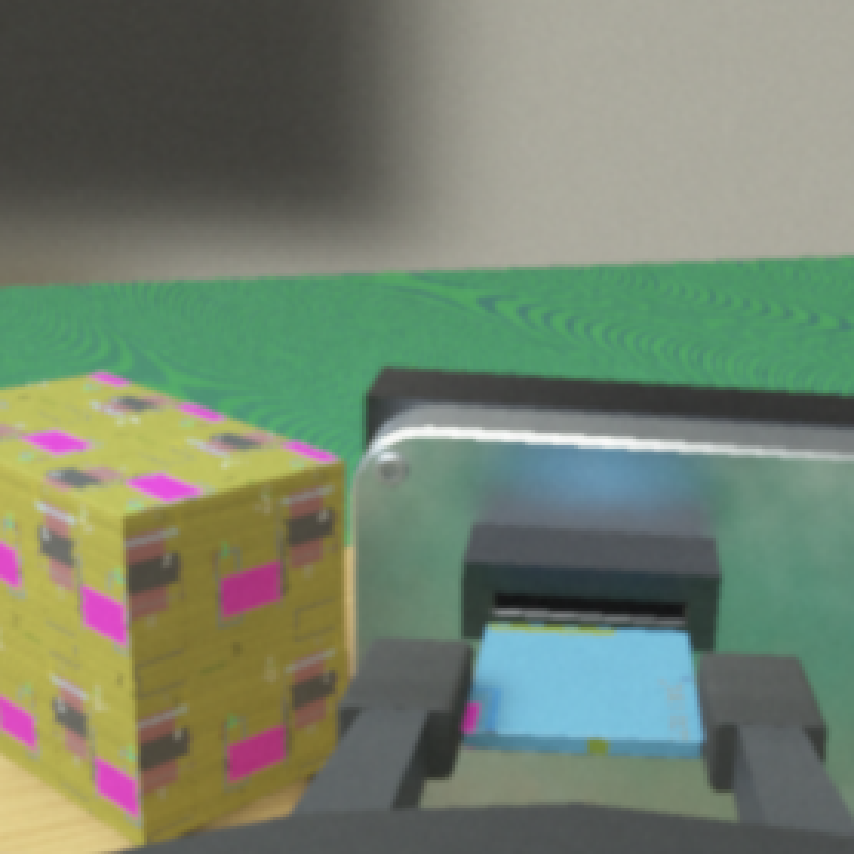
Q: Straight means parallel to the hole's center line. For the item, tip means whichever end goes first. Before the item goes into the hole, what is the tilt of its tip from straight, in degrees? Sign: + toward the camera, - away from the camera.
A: -5°
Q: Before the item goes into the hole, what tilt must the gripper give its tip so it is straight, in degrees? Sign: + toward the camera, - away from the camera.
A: +5°
